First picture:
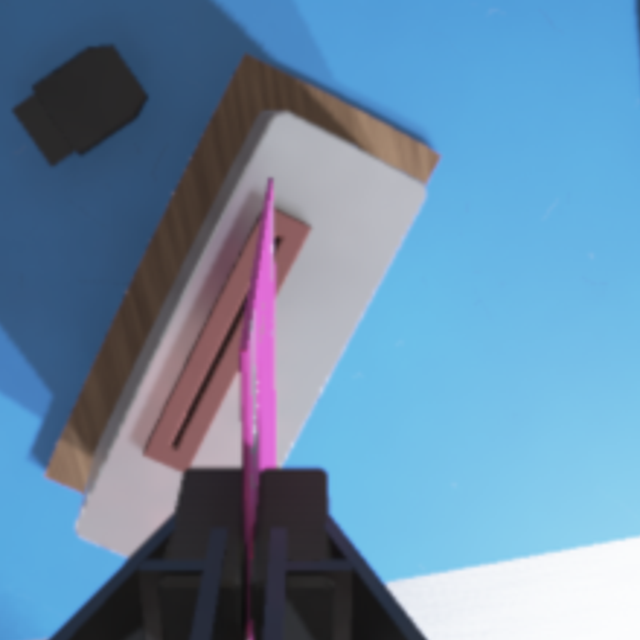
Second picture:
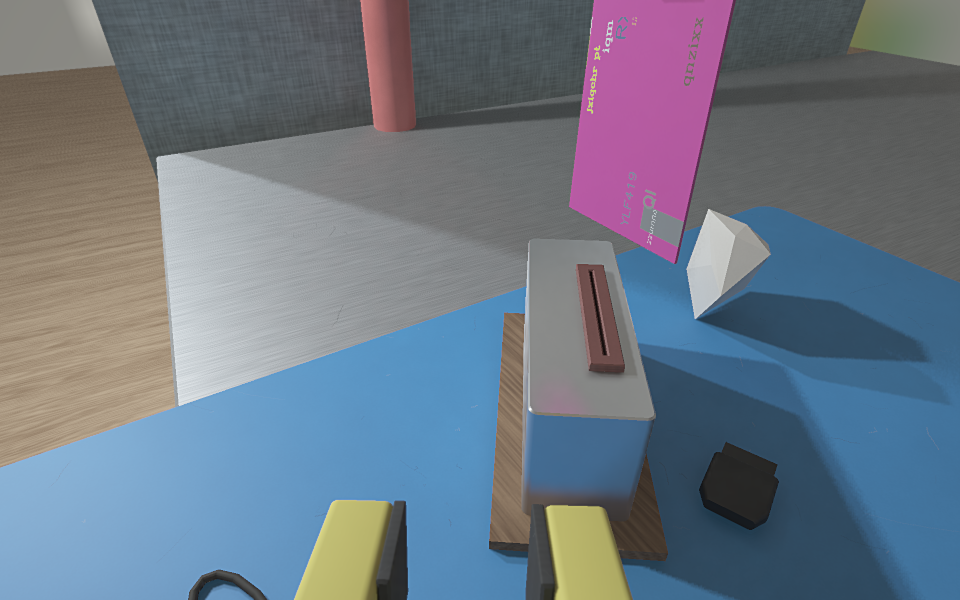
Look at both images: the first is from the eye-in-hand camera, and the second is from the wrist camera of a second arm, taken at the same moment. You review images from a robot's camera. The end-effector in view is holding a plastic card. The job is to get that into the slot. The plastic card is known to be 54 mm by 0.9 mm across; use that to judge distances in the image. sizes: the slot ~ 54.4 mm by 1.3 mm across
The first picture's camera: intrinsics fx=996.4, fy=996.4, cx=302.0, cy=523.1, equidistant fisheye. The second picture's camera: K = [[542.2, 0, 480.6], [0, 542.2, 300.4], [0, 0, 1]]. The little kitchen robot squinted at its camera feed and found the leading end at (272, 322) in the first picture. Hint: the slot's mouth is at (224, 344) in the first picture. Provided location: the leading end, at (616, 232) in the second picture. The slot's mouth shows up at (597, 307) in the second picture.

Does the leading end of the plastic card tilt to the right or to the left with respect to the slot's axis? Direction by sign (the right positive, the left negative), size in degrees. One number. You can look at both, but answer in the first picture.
6
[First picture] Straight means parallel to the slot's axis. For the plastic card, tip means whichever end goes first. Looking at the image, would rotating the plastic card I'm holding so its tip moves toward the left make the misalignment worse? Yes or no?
No
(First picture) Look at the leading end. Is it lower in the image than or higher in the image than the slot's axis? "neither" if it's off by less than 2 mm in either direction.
higher
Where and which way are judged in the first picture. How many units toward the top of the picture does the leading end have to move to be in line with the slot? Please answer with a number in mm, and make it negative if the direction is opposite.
-13.8
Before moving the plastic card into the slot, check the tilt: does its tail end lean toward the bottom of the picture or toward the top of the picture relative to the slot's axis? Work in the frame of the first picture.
down
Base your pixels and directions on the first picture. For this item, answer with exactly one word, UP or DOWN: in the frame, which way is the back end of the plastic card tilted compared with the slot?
DOWN
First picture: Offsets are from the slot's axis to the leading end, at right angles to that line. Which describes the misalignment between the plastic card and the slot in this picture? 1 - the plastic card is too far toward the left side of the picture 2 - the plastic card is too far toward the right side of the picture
2
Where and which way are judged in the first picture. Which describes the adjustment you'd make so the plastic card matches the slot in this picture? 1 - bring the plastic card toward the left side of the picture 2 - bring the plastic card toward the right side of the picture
1
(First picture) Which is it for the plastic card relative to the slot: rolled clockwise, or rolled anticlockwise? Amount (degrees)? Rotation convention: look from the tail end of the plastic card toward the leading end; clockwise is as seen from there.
28° anticlockwise
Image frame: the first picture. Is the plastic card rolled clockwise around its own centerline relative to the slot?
no
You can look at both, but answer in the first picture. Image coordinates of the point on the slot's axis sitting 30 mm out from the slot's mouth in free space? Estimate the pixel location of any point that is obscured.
(228, 380)
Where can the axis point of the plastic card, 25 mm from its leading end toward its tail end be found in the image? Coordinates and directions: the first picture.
(268, 373)
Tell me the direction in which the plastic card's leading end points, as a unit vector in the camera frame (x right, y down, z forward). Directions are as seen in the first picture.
[0.00, -0.51, 0.86]
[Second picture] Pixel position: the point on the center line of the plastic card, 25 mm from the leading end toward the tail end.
(629, 150)
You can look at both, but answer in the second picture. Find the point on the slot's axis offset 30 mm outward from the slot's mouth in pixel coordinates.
(608, 237)
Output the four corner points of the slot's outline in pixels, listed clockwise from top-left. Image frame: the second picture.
(589, 271), (592, 271), (607, 352), (603, 352)
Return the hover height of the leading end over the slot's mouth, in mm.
40.7
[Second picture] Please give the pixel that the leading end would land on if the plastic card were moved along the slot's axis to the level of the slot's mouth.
(599, 333)
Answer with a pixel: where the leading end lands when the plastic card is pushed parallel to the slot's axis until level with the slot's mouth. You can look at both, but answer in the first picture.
(259, 282)
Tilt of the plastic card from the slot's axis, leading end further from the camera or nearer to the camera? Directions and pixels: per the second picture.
nearer
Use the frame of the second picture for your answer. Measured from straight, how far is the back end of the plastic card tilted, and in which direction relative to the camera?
9°, away from the camera
